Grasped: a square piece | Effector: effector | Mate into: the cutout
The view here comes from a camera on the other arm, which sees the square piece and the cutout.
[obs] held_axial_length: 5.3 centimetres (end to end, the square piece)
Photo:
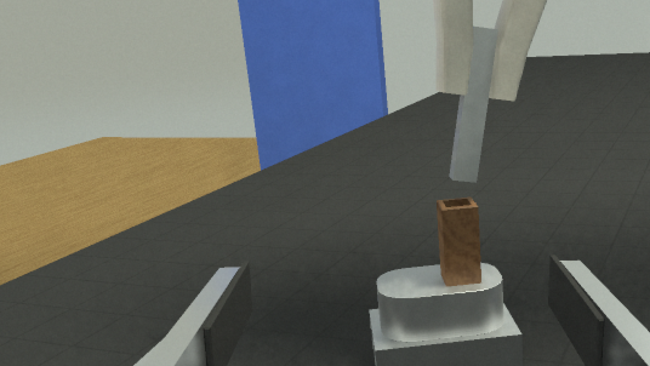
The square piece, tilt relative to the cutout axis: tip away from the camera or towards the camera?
Towards
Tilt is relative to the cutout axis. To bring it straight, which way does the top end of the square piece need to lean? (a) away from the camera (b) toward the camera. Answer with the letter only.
b
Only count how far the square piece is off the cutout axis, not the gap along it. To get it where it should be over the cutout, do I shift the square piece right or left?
left
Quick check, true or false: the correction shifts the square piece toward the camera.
True
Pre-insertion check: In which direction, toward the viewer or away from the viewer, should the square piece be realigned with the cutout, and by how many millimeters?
Toward the viewer, 4.9 mm
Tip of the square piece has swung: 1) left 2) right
1
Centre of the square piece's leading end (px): [462, 179]
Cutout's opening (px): [456, 202]
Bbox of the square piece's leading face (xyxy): [449, 176, 476, 182]
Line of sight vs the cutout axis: 74°
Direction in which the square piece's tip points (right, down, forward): [-0.12, 0.97, 0.22]
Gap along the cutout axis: 7.1 mm
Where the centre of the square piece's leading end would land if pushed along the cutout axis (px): [463, 198]
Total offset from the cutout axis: 5.5 mm
